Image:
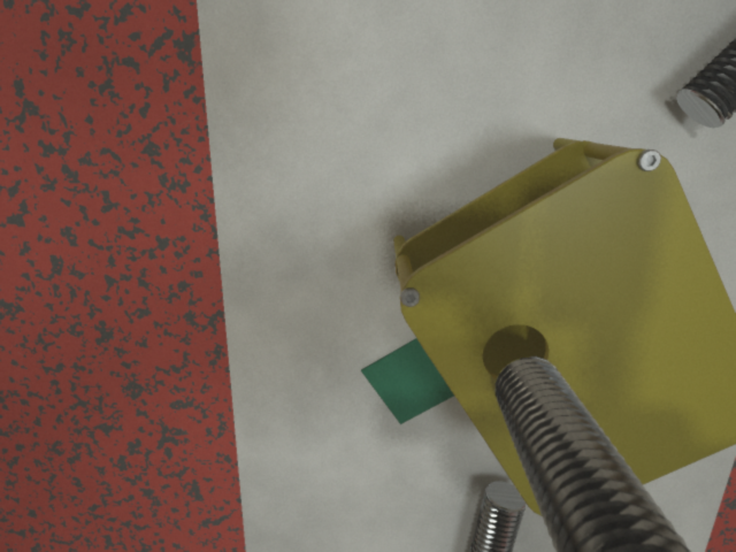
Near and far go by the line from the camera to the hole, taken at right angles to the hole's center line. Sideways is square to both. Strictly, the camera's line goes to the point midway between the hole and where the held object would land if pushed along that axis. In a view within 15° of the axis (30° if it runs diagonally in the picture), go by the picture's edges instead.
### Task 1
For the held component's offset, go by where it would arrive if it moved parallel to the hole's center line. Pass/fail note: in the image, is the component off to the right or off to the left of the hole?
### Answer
Off to the left
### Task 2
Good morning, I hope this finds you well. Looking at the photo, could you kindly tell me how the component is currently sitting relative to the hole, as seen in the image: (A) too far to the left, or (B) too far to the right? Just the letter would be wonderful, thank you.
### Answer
A
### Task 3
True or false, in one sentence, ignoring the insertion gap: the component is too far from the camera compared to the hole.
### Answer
True, it is too far from the camera.
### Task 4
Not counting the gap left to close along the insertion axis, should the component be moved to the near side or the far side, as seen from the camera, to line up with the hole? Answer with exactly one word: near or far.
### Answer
near
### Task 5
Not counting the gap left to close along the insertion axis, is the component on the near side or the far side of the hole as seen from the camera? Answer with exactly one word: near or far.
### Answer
far
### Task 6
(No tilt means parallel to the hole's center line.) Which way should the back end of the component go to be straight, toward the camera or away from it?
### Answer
Away from the camera, by 6°.
